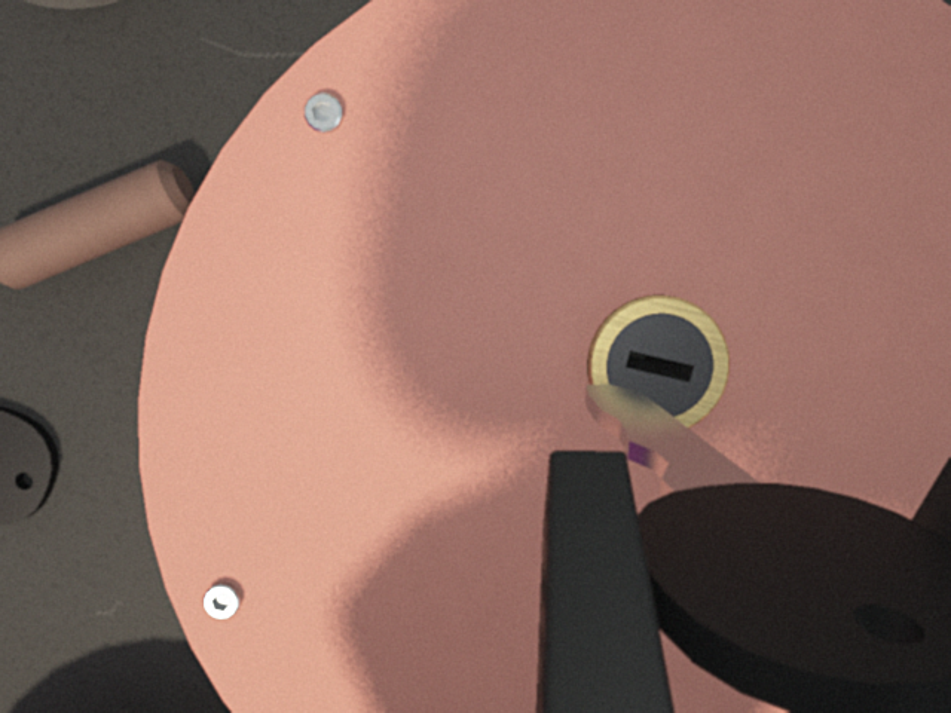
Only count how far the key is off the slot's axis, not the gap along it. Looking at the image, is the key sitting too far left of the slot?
Yes

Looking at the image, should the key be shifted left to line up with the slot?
No

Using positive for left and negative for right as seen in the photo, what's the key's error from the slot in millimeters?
+10.1 mm

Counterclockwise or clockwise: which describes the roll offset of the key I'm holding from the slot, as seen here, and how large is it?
Counterclockwise, 13°.

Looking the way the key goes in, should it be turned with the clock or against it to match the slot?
With it

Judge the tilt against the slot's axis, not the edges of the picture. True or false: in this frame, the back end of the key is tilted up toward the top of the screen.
False

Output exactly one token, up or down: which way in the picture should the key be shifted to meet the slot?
up

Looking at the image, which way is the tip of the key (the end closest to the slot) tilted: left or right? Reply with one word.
left
